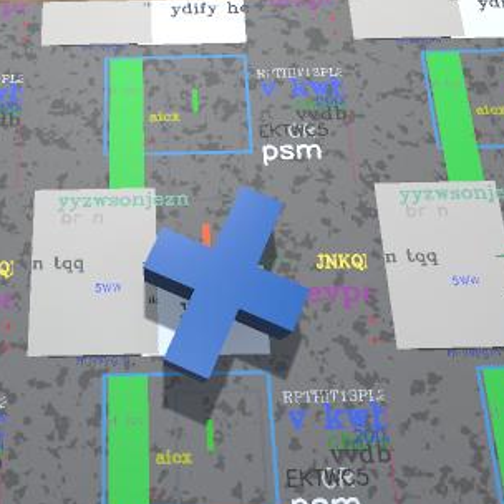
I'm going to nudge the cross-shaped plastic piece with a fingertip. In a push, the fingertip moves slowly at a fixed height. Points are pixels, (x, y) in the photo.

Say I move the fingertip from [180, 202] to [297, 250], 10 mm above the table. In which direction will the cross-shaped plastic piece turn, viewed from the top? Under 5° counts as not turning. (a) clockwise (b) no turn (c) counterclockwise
a

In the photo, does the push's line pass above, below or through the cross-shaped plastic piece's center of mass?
Above it

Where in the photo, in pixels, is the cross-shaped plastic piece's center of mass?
[222, 284]

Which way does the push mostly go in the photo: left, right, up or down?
right
